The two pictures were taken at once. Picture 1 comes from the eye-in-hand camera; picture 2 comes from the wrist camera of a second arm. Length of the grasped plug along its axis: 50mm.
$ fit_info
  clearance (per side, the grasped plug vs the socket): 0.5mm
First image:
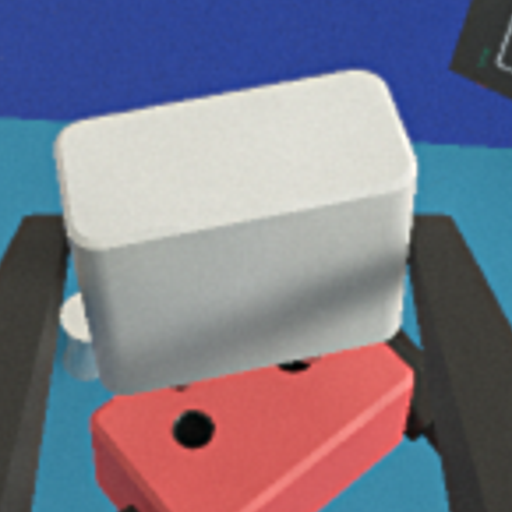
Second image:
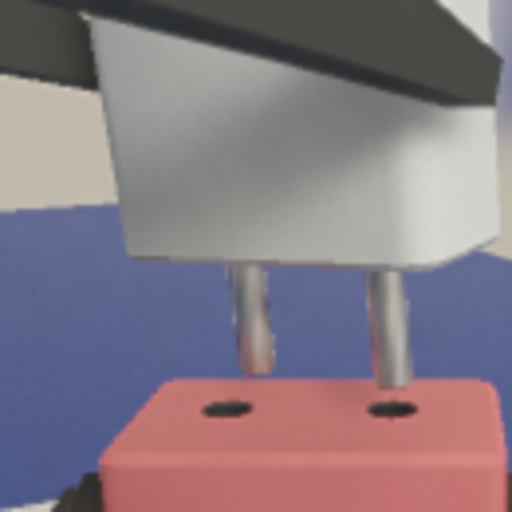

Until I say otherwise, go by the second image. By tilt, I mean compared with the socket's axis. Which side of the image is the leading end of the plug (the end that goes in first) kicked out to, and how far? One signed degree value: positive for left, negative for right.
-4.1°
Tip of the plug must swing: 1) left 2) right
1
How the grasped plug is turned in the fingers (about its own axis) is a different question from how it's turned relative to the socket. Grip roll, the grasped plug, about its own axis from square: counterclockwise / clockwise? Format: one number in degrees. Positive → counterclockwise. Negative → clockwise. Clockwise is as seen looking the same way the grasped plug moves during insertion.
11.8
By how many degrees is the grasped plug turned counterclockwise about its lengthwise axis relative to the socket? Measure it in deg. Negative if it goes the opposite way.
-27.8
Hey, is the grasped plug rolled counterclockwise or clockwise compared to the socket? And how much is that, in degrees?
clockwise, 27.8°
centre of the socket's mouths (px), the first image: [244, 391]
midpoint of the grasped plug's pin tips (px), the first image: [245, 365]
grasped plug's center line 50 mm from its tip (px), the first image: [232, 152]
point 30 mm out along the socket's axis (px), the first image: [249, 268]
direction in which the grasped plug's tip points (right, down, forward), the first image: [0.04, 0.70, 0.71]
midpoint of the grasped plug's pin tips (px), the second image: [323, 378]
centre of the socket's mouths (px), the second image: [309, 409]
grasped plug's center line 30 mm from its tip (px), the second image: [294, 113]
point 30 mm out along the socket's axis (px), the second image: [299, 144]
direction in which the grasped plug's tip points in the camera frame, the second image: [0.07, 0.96, 0.28]
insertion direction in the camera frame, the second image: [0.00, 0.96, 0.28]
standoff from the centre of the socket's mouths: 3.2 mm
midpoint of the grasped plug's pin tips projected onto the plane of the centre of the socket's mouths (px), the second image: [324, 404]
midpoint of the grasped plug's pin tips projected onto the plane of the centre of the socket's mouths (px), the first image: [244, 377]
